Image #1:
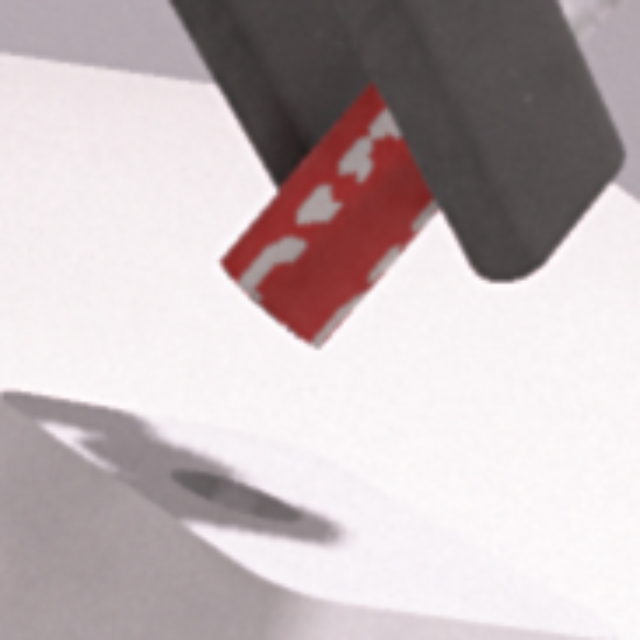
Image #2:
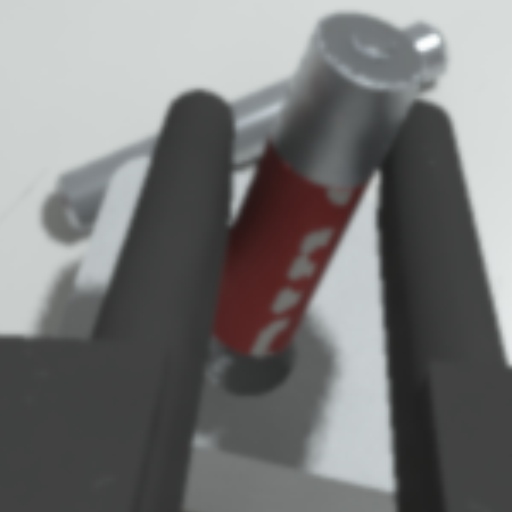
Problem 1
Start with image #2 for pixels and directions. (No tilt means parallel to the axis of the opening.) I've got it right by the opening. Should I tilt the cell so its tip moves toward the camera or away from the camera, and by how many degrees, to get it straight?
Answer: Tip away from the camera, 15°

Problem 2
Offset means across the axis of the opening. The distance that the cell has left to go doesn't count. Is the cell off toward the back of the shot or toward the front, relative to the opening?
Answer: Toward the front

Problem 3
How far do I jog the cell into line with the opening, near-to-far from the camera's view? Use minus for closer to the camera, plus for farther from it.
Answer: +4.3 mm

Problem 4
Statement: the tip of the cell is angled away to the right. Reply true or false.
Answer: false

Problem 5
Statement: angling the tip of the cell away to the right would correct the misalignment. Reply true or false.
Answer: true

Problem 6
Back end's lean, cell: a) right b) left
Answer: a
